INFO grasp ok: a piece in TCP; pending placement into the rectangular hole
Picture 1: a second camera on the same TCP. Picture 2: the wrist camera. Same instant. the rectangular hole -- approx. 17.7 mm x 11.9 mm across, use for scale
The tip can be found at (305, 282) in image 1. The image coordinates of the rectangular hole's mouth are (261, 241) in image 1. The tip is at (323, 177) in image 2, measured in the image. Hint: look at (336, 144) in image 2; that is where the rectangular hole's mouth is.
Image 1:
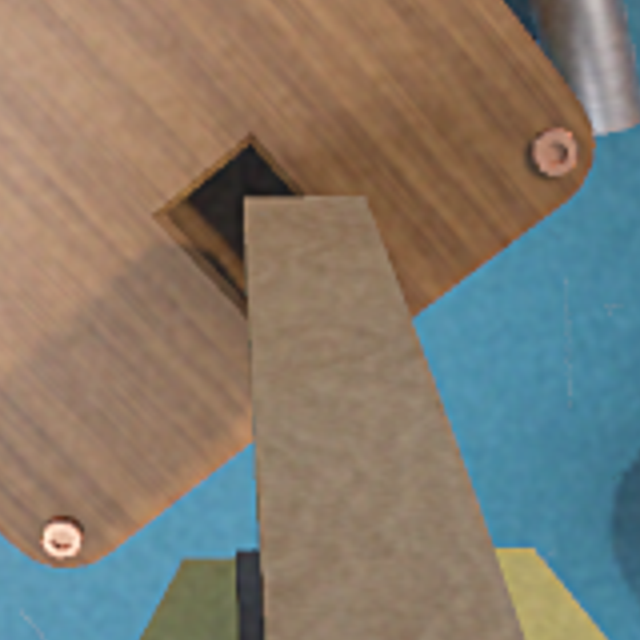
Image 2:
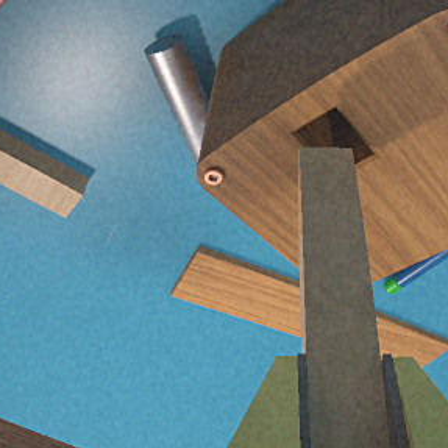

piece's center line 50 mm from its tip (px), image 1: (347, 523)
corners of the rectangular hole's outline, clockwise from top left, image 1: (164, 216), (250, 145), (357, 267), (272, 334)
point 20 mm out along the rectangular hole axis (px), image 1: (267, 301)
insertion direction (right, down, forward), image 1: [0.01, -0.52, 0.86]
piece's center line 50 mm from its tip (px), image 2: (337, 364)
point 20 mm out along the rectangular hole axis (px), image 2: (342, 195)
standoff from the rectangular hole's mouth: 14.0 mm
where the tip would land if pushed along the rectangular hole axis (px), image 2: (320, 143)
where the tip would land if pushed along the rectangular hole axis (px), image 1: (298, 242)
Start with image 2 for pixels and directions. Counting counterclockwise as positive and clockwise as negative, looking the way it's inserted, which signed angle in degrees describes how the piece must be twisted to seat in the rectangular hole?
38°
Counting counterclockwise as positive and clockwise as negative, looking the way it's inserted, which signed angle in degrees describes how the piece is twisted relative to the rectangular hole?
-38°
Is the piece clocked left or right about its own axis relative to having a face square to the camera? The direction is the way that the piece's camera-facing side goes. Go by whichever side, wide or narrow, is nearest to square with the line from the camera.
right
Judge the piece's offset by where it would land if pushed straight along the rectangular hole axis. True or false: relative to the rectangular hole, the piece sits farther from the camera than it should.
False
